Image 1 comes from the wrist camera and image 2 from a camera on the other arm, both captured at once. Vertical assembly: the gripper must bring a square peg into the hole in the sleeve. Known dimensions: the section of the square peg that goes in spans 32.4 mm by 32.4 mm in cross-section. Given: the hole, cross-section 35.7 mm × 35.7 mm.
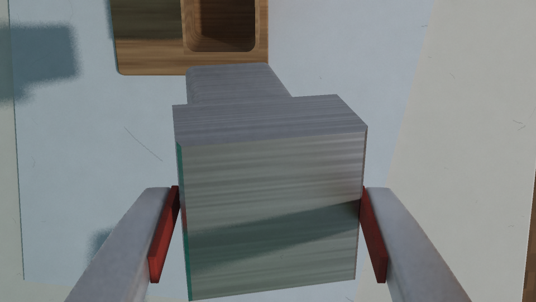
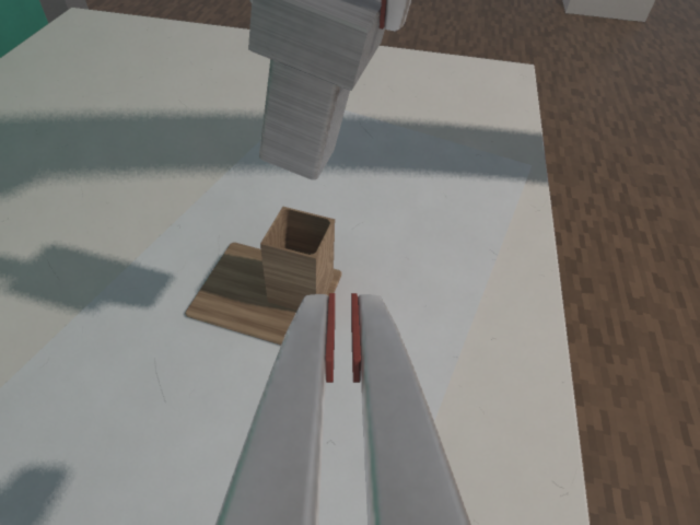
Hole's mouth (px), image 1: (219,17)
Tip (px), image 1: (229,104)
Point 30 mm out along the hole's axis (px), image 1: (214,30)
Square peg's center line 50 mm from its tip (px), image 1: (251,160)
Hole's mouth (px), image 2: (298,231)
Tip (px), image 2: (298,151)
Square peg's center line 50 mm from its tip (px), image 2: (314,65)
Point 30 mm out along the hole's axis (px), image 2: (296,197)
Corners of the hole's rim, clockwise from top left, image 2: (283,207), (332,219), (314,256), (263,242)
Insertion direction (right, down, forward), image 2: [-0.03, 0.66, 0.75]
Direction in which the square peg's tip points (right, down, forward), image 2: [-0.22, 0.60, 0.77]
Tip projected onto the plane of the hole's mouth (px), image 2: (302,253)
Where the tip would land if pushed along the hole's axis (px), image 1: (239,52)

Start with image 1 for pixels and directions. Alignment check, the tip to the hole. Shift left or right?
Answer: Left

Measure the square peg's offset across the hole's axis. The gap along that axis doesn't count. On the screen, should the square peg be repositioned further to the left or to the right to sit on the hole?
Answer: It should be repositioned further to the left.

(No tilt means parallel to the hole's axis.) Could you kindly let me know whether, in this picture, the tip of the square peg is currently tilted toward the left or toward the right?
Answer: The tip is tilted toward the left.

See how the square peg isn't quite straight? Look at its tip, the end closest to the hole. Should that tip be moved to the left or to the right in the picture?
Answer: Right

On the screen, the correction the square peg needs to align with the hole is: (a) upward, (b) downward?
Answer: (a) upward

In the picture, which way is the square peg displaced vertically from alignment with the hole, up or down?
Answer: Down

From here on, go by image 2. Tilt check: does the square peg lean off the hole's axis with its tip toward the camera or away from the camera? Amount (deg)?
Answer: Away, 4.3 degrees
